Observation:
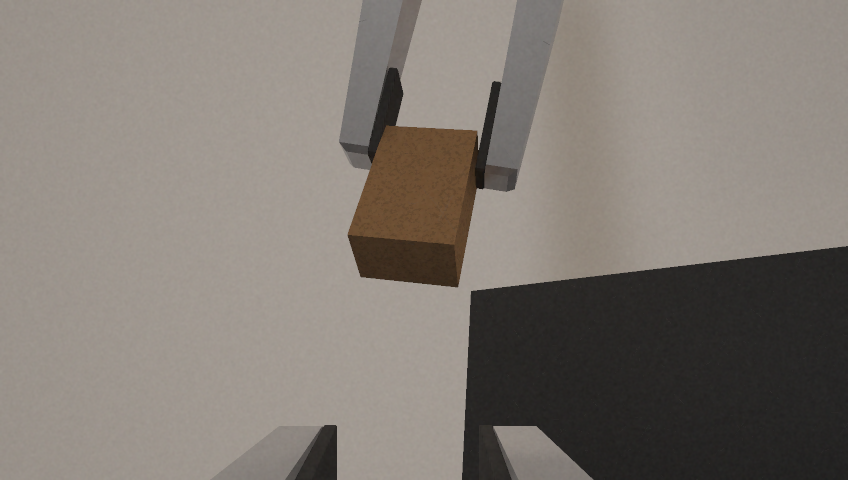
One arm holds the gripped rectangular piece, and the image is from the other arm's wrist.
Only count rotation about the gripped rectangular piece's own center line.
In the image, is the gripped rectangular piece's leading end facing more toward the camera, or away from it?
toward
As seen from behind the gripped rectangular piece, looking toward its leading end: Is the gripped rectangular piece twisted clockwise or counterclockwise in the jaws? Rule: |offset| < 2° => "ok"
clockwise
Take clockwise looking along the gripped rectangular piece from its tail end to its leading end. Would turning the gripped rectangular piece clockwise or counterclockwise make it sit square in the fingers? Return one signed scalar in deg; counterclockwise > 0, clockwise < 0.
5
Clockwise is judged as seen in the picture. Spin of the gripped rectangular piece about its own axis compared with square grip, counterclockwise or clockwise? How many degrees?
5° counterclockwise
